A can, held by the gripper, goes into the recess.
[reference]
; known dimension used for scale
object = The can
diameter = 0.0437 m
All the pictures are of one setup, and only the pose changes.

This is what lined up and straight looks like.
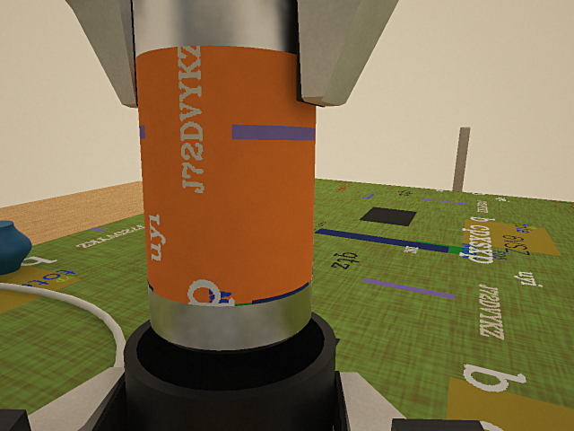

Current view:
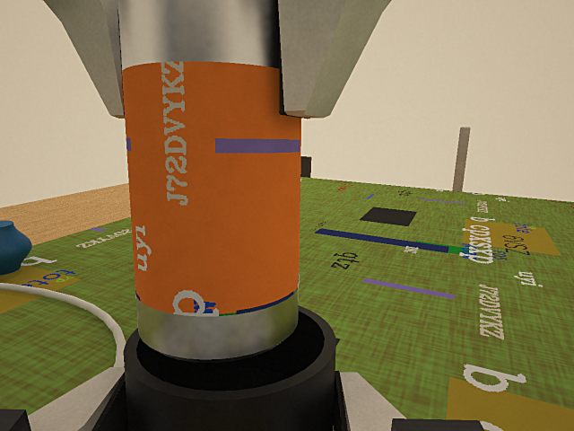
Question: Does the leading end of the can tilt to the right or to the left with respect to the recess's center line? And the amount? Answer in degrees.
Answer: 0.0 degrees
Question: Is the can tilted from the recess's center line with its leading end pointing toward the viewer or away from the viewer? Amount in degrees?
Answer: 0.1 degrees away
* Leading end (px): (220, 324)
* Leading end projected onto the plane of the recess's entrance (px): (220, 333)
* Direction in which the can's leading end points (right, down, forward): [-0.01, 0.98, 0.18]

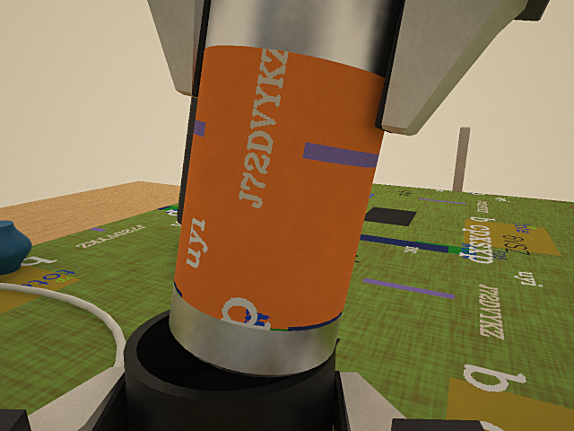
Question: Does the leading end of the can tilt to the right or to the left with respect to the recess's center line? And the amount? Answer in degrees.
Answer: 9.6 degrees left
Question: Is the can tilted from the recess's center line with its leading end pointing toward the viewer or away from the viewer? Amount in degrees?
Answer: 2.9 degrees away
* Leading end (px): (252, 330)
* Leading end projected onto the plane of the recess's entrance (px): (252, 345)
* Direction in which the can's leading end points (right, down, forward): [-0.18, 0.96, 0.21]

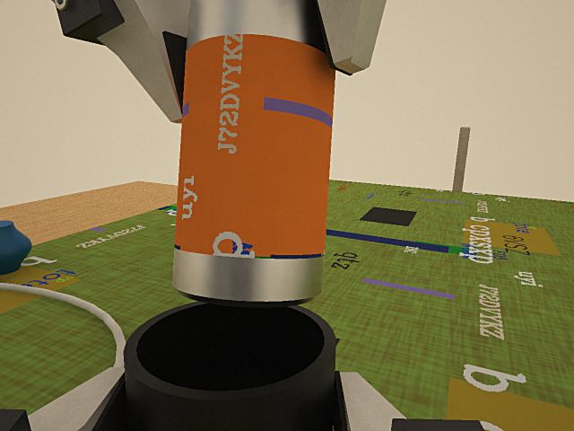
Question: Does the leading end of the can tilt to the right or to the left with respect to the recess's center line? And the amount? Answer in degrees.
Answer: 4.1 degrees left
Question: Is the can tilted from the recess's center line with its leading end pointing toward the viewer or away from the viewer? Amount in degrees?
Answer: 9.9 degrees toward
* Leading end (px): (248, 291)
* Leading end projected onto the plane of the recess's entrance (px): (248, 323)
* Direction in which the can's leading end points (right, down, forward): [-0.06, 1.00, 0.00]

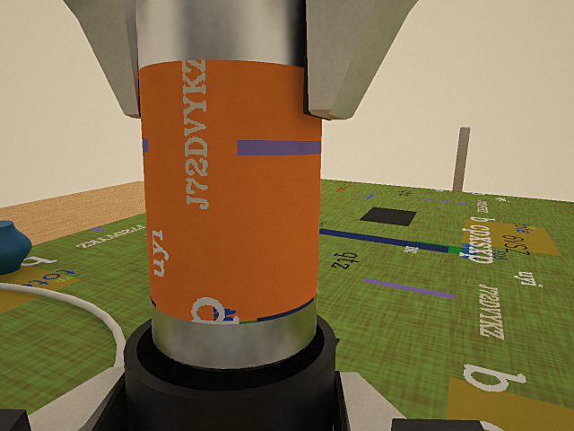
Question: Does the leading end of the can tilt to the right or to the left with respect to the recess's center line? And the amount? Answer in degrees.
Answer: 0.1 degrees left
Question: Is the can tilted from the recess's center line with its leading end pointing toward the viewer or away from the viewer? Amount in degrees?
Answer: 0.1 degrees away
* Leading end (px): (236, 331)
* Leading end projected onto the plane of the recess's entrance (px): (236, 339)
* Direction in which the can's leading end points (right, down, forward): [-0.01, 0.98, 0.18]

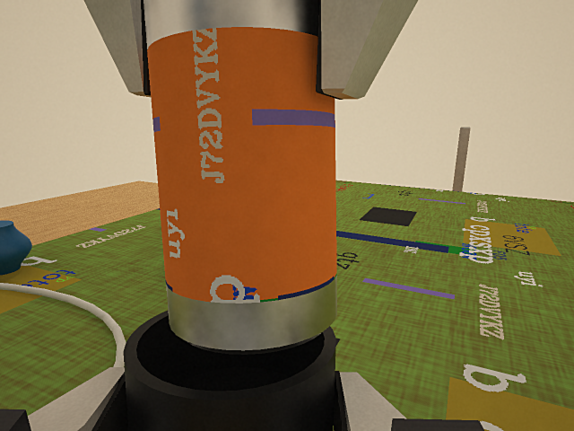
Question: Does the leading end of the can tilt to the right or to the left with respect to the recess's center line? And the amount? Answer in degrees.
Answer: 2.1 degrees right
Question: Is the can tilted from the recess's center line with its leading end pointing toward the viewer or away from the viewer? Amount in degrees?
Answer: 1.7 degrees toward
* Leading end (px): (254, 317)
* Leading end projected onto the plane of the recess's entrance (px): (255, 344)
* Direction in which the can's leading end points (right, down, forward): [0.03, 0.99, 0.15]

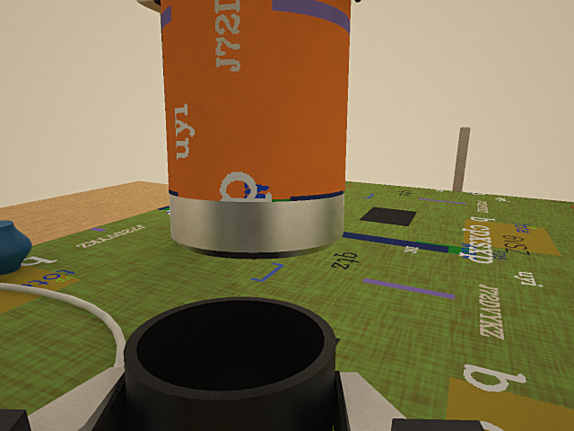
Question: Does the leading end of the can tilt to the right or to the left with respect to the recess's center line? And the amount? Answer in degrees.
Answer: 0.0 degrees
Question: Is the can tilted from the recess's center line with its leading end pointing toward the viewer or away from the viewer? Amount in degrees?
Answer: 0.6 degrees toward
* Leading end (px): (258, 238)
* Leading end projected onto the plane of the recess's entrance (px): (258, 341)
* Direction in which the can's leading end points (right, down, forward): [-0.01, 0.99, 0.17]

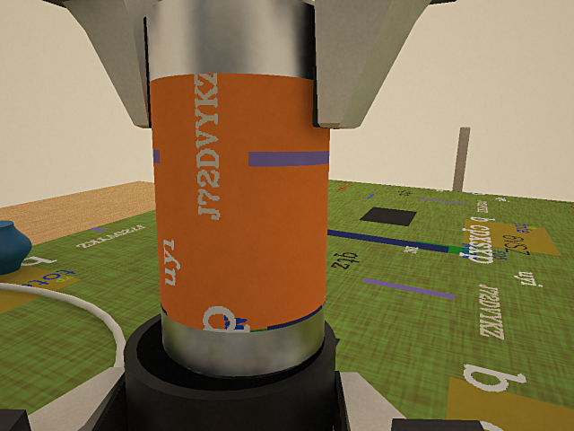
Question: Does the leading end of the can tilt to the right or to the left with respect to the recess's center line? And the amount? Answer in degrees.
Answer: 0.0 degrees
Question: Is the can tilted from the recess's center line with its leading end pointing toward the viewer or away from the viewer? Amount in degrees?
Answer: 0.0 degrees
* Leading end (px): (245, 337)
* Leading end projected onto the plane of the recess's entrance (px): (245, 338)
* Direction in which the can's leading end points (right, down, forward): [-0.01, 0.98, 0.18]
